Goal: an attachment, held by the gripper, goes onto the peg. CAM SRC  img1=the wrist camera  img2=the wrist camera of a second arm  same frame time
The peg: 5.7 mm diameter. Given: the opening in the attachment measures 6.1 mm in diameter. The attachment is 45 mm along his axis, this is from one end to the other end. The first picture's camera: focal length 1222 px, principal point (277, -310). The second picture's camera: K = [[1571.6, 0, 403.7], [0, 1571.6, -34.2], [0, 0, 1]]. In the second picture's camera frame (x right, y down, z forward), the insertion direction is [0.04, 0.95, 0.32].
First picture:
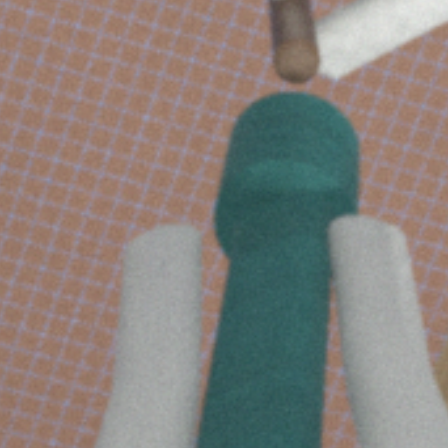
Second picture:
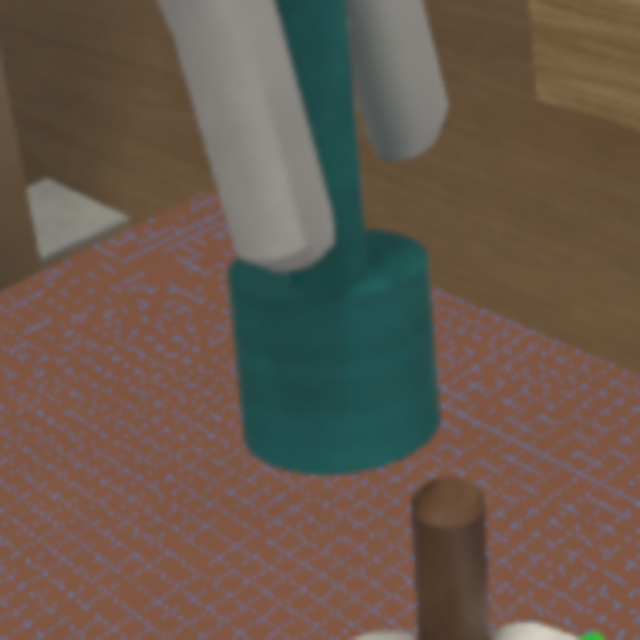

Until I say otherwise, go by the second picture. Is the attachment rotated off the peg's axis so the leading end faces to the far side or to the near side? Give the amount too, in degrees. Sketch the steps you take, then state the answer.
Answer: Leading end at (342, 428)
30 mm back along its center line: (309, 50)
If it were straight, that would be at (318, 69)
The difference has a component of 24.2 px to the far side
At about 5.21 px/mm, that's 24.2 / 5.21 = 4.6 mm
Its back end leans asin(4.6 / 30) = 9° that way, so its leading end points to the near side
Answer: 9 degrees to the near side
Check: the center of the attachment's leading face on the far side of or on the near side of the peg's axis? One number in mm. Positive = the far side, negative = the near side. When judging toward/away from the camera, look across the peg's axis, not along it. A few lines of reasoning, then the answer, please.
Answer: The second picture: leading end at (342, 428), peg at (447, 494)
The first picture: leading end at (294, 149), peg at (297, 63)
Let g be the gap along the axis, d the offset away from the second picture's camera, and s the offset to the right in the second picture
s ≈ -7.7 mm
In the second picture it looks 5.1 mm out along the axis: 0.79 g + 0.61 d + 0.02 s = 5.1
In the first picture it looks -1.6 mm across the axis (right is positive): -0.93 d - 0.36 s = -1.6
Solving: g = 3.0 mm, d = 4.7 mm
Answer: 4.7
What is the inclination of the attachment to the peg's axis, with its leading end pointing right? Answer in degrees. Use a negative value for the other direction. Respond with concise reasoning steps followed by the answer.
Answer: Leading end at (342, 428)
30 mm back along its center line: (309, 50)
If it were straight, that would be at (318, 69)
The difference has a component of 10.6 px left
At about 13.8 px/mm, that's 10.6 / 13.8 = 0.8 mm
Its back end leans asin(0.8 / 30) = 2° that way, so its leading end points right
Answer: 2
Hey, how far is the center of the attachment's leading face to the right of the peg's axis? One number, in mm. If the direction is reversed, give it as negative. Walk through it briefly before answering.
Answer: Leading end at (342, 428), peg at (447, 494)
Gap along the axis ≈ 3.0 mm
Pushed straight on, it lands at (344, 461)
Its miss has a component of 101.1 px left
Scale that way ≈ 13.08 px/mm
Offset = 101.1 / 13.08 = 7.7 mm
Answer: -7.7
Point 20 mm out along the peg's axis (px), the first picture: (308, 147)
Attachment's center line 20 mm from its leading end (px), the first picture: (280, 266)
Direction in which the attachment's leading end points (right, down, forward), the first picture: [0.08, -0.22, 0.97]
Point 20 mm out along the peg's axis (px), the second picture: (437, 258)
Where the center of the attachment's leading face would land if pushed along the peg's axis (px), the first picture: (293, 136)
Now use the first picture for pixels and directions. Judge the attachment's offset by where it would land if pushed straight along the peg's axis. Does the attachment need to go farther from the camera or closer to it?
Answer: Closer to the camera, by 9.0 mm.
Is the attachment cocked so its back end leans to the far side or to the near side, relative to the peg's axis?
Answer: Far side
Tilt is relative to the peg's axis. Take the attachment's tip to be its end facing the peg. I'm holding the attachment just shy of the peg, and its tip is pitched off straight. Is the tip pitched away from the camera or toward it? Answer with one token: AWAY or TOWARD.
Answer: TOWARD
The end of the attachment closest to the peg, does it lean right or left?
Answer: It leans right.
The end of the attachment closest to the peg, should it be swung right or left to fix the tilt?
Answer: It should be swung left.
